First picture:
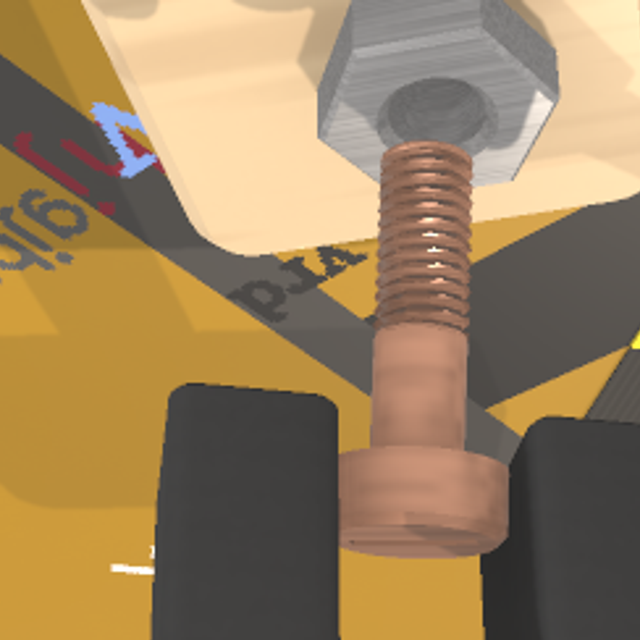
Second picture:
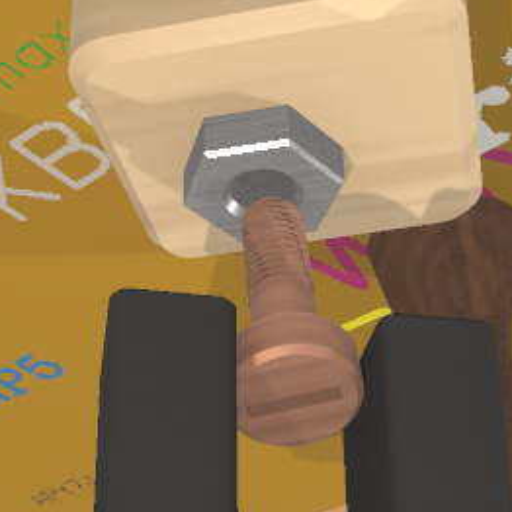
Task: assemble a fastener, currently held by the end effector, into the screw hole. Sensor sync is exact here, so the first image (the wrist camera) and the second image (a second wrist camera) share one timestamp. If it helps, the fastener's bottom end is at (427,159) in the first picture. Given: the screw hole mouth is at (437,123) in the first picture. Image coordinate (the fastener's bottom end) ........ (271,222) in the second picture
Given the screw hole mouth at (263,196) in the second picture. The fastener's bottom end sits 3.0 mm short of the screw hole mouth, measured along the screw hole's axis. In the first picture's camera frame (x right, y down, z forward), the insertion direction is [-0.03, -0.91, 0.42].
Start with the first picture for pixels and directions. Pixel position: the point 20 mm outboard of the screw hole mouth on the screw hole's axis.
(449,386)

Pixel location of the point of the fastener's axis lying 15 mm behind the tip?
(419,391)

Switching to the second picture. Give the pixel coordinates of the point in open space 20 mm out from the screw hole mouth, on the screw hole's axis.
(267,379)

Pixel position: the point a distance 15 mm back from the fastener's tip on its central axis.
(284,325)

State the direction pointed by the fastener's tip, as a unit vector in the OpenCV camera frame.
[-0.09, -0.74, 0.66]

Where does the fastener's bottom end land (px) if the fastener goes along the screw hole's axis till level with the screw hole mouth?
(271,196)

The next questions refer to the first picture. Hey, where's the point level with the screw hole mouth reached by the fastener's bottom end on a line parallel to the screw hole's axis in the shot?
(425,122)

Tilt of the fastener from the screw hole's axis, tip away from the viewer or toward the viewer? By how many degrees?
17° toward

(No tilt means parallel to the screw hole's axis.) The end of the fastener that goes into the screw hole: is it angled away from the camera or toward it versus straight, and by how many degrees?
Toward the camera, 17°

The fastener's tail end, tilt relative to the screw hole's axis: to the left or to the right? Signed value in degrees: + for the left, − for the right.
4
